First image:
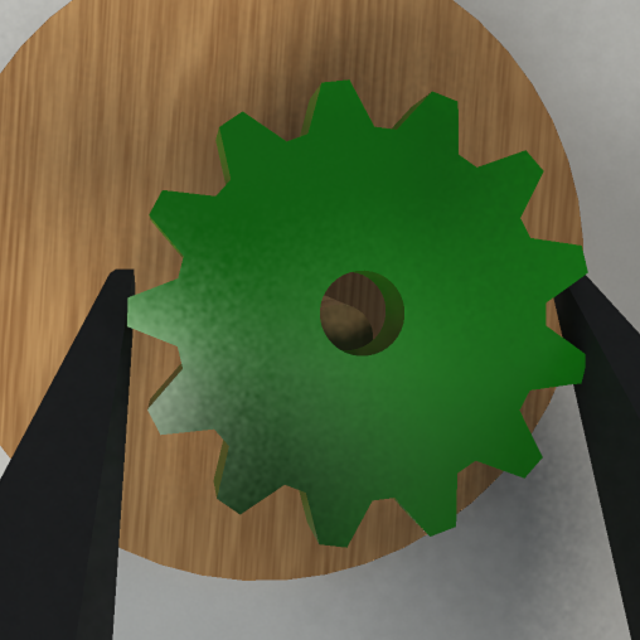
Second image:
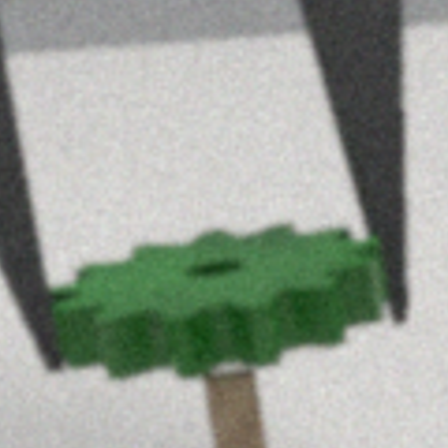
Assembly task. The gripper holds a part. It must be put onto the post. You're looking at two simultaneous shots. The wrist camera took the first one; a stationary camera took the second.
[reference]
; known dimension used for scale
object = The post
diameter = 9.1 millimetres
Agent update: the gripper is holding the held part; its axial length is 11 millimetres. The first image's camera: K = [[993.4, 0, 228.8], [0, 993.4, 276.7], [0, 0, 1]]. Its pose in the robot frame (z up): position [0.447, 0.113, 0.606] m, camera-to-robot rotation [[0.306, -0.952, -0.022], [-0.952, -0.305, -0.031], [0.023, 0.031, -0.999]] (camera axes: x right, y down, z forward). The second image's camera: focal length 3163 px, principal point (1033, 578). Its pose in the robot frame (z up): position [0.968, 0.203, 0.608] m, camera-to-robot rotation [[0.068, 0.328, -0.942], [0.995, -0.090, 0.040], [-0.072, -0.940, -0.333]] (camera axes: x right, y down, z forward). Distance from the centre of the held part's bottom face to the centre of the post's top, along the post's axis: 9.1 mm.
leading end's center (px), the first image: (346, 310)
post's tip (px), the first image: (339, 337)
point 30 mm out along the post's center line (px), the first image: (377, 363)
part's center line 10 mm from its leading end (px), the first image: (361, 313)
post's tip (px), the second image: (229, 375)
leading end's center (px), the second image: (226, 328)
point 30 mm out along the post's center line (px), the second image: (201, 202)
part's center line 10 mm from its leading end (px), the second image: (215, 271)
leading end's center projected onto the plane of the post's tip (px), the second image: (234, 381)
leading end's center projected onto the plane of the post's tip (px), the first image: (337, 306)
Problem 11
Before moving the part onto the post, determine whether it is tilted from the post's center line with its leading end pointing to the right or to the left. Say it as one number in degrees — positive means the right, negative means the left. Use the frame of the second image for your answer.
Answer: 1.5
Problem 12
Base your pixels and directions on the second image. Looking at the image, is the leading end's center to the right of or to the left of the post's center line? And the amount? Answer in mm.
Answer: 0.8 mm right
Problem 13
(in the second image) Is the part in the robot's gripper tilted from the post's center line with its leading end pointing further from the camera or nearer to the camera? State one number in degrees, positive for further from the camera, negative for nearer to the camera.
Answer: 2.4
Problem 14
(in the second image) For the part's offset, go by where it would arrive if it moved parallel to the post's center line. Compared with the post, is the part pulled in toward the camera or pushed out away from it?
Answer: Pulled in
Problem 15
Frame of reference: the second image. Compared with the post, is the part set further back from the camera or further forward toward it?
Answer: Further forward
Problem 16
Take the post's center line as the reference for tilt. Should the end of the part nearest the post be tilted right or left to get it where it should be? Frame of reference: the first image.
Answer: right
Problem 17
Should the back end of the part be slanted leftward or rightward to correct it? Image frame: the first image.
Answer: It should be slanted leftward.
